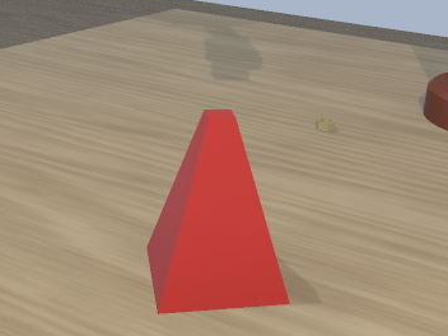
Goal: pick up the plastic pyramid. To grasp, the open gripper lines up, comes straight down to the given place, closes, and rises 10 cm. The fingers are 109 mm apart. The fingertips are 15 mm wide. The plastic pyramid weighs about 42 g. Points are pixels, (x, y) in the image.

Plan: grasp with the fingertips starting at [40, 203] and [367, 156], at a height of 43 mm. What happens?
It's held firmly, and lifts cleanly.
